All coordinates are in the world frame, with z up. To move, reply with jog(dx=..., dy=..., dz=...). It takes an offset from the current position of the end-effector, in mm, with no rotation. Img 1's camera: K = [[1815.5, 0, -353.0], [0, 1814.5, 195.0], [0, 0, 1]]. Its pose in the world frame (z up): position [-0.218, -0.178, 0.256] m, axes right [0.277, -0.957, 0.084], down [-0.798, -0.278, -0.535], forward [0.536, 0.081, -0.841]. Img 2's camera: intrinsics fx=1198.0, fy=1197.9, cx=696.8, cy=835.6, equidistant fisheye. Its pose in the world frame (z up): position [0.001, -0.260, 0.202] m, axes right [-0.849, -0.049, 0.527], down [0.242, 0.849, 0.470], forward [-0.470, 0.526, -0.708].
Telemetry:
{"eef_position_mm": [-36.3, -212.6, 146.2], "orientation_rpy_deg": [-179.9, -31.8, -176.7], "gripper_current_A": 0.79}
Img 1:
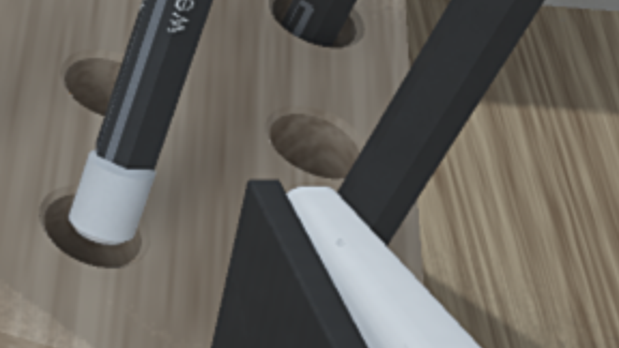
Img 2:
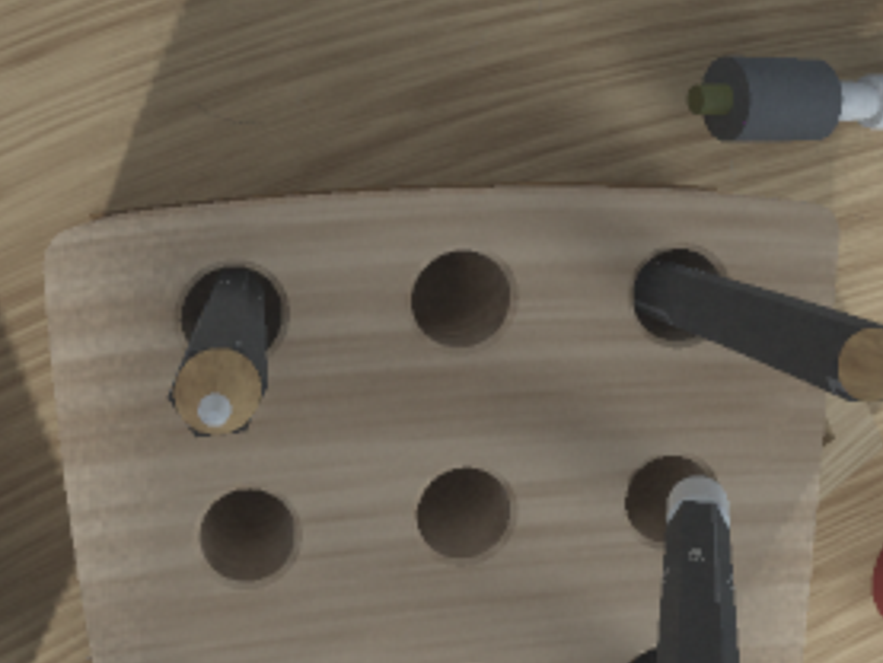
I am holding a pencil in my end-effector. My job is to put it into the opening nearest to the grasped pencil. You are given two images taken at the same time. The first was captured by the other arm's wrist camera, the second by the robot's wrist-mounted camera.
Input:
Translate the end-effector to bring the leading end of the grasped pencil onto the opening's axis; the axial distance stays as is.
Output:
jog(dx=3.1, dy=0.2, dz=-0.7)
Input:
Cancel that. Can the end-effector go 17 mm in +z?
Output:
jog(dx=0.0, dy=0.0, dz=17.0)
